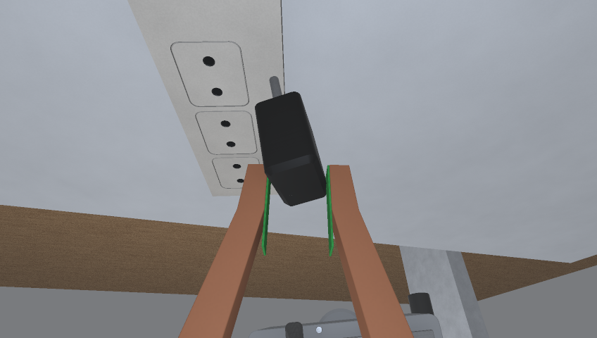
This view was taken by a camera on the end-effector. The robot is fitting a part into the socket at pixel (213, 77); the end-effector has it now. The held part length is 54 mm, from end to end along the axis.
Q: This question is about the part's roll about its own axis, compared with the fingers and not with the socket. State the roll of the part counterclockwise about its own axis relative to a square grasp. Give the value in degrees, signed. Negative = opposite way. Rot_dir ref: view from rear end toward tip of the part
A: 14
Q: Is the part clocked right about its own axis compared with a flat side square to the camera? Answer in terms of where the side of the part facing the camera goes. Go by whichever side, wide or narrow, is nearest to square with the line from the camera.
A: no
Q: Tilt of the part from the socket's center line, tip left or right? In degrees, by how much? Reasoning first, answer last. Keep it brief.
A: Tip at [279, 93]
50 mm back along its center line: [298, 178]
If it were straight, that would be at [279, 179]
The difference has a component of 18.5 px right
At about 2.47 px/mm, that's 18.5 / 2.47 = 7.5 mm
Its rear end leans asin(7.5 / 50) = 9° that way, so its tip points left
Answer: 9 deg left
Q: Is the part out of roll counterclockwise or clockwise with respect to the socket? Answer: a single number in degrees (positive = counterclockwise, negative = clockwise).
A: 14
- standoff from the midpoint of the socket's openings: 11.3 mm
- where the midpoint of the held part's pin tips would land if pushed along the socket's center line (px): [279, 78]
